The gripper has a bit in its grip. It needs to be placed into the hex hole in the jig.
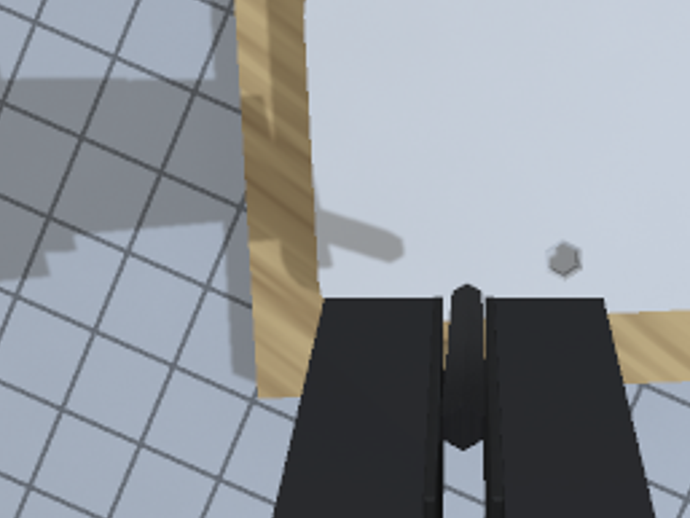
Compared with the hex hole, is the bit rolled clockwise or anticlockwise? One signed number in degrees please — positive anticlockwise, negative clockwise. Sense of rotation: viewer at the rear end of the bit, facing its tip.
-3
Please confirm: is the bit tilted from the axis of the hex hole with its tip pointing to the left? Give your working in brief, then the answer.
Tip at (467, 299)
50 mm back along its center line: (463, 400)
If it were straight, that would be at (448, 351)
The difference has a component of 15.7 px to the right
At about 8.97 px/mm, that's 15.7 / 8.97 = 1.8 mm
Its rear end leans asin(1.8 / 50) = 2° that way, so its tip points to the left
Final answer: yes
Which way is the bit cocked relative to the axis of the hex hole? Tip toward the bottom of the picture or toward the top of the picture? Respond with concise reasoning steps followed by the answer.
Tip at (467, 299)
50 mm back along its center line: (463, 400)
If it were straight, that would be at (448, 351)
The difference has a component of 48.6 px toward the bottom of the picture
At about 8.91 px/mm, that's 48.6 / 8.91 = 5.5 mm
Its rear end leans asin(5.5 / 50) = 6° that way, so its tip points toward the top of the picture
Final answer: up
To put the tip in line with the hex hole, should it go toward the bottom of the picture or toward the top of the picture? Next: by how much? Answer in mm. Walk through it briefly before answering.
Tip at (467, 299), hex hole at (563, 260)
Gap along the axis ≈ 20.4 mm
Pushed straight in, it lands at (472, 285)
Its miss has a component of 25.7 px toward the bottom of the picture
Scale that way ≈ 5.87 px/mm
Offset = 25.7 / 5.87 = 4.4 mm
Final answer: 4.4 mm up
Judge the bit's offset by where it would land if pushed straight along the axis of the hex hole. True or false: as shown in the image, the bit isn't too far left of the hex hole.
False
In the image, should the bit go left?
No
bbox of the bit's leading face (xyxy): [452, 283, 482, 315]
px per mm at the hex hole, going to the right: 5.9
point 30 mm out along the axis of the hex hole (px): (571, 277)
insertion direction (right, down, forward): [0.05, -0.05, 1.00]
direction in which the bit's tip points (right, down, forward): [0.01, -0.16, 0.99]
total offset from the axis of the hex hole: 16.1 mm
